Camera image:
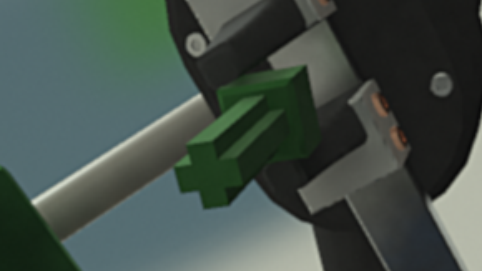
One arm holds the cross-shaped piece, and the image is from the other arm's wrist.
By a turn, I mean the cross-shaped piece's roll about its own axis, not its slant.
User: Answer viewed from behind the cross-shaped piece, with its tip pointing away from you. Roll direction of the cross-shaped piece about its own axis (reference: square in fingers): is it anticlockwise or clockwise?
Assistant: anticlockwise
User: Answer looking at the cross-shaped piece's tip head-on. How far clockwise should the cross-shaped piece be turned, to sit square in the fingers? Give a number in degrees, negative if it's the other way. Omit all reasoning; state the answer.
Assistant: -19
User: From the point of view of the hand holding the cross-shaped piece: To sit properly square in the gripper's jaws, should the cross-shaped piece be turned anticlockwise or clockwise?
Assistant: clockwise
